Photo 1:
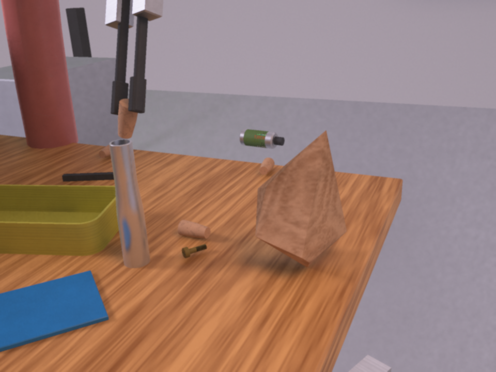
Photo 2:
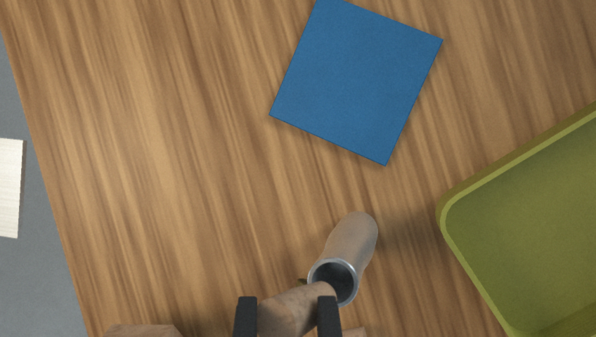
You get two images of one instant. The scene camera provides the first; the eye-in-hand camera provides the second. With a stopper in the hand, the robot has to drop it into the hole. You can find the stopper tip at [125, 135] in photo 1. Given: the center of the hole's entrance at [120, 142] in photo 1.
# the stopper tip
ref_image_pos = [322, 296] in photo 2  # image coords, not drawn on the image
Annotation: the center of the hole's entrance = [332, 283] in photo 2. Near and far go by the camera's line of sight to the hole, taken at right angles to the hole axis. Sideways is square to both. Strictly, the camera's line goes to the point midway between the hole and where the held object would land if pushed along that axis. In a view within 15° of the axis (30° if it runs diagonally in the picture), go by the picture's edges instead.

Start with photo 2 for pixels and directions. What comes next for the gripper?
Swing the stopper's rear end 18.4° right and 10.6° closer to the camera, pivoting on its tip. Shift the stopper 0.9 mm right and 4.2 mm closer to the camera. Then slide it straight in.
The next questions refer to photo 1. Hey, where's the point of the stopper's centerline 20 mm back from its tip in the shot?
[128, 113]
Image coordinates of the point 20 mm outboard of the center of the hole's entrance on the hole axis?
[117, 118]
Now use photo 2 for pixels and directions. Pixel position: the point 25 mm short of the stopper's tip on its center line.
[281, 319]
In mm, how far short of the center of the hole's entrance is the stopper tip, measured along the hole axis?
5.6 mm
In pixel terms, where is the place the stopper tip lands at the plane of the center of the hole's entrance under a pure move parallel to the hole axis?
[325, 292]
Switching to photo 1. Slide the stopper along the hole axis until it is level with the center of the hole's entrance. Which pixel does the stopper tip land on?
[125, 141]
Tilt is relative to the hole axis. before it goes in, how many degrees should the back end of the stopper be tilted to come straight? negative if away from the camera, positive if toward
-16.9°
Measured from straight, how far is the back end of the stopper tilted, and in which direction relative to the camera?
16.9°, toward the camera
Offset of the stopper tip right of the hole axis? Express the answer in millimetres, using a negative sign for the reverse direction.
4.3
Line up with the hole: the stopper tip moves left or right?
left
